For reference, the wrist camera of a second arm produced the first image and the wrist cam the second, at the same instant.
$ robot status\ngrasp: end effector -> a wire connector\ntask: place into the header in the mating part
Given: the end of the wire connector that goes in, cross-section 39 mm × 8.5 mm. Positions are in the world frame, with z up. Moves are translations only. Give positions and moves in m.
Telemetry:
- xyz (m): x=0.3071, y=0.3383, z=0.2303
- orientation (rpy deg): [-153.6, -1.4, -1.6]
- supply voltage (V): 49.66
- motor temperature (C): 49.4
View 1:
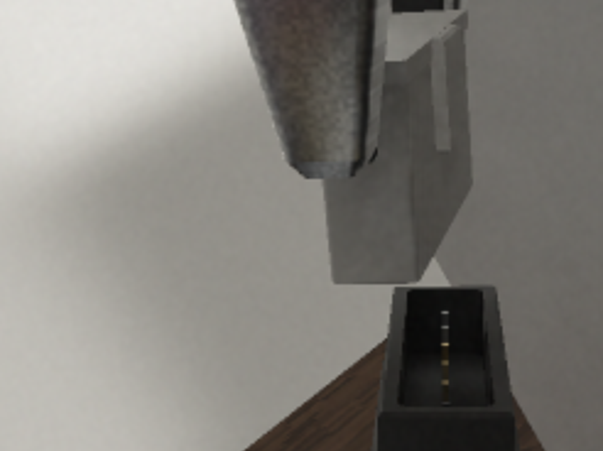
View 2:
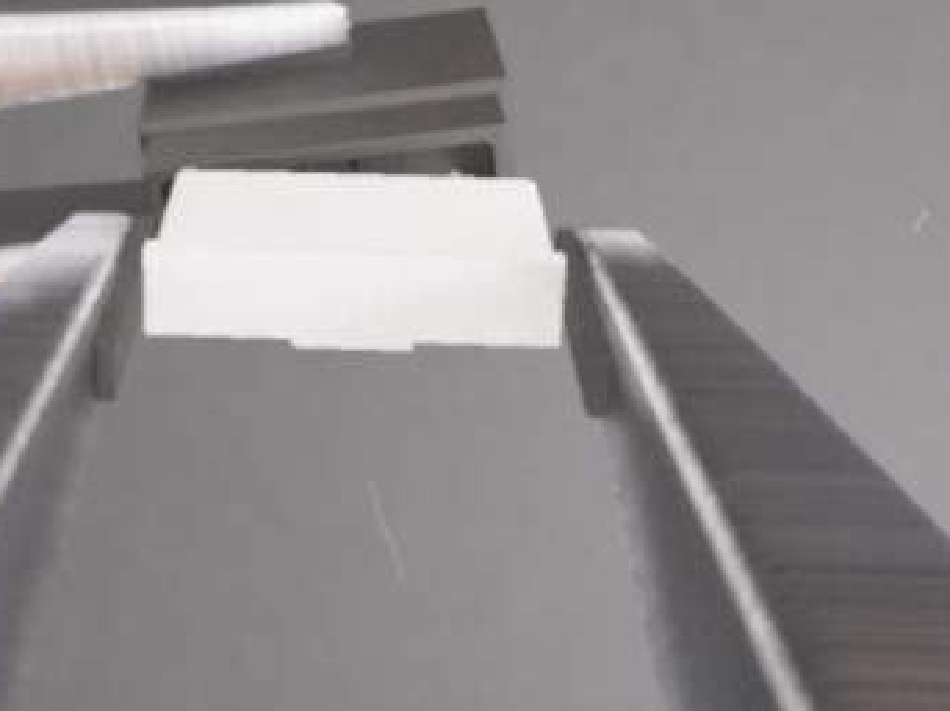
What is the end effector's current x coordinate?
0.3071 m
